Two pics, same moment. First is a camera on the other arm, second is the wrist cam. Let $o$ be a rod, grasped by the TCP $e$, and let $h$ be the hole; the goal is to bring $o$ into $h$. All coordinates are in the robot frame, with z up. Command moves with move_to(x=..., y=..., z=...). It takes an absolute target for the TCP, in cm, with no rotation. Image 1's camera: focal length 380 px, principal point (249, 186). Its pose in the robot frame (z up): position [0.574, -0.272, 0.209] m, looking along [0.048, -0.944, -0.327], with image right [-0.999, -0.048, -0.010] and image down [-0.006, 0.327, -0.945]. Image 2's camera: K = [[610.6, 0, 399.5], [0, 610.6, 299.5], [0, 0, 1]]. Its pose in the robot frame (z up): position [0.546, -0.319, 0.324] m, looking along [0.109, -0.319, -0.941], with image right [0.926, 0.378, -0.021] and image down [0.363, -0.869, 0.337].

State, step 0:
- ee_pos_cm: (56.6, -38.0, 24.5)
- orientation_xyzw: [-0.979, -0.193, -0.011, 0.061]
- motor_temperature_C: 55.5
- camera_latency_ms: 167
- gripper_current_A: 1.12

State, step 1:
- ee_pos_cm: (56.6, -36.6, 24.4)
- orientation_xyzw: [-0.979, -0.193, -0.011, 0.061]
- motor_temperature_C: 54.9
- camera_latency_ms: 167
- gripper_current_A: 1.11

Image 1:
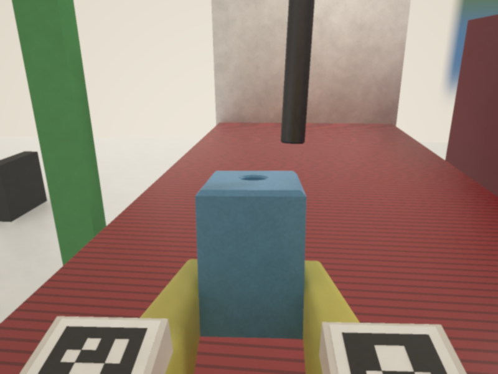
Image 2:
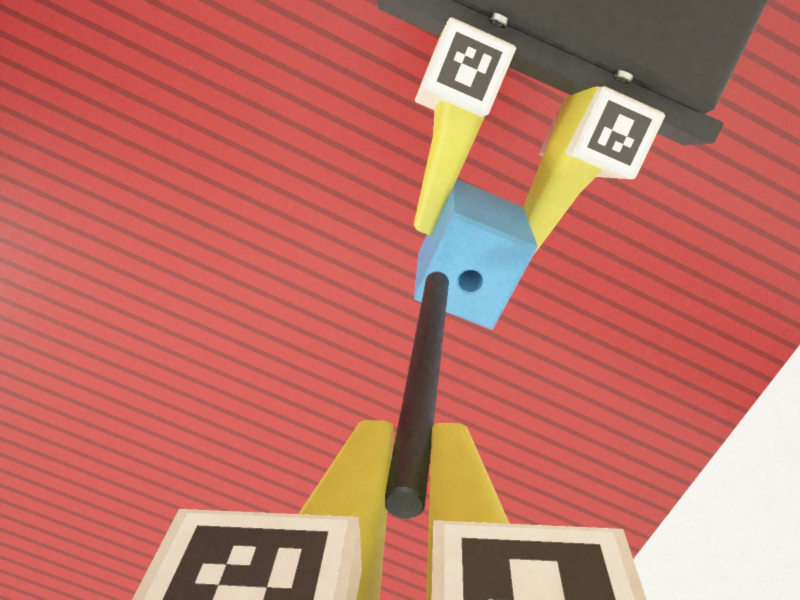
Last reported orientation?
[-0.979, -0.193, -0.011, 0.061]

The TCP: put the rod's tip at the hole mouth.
move_to(x=57.5, y=-36.5, z=23.6)

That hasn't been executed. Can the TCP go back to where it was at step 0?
move_to(x=56.6, y=-38.0, z=24.5)
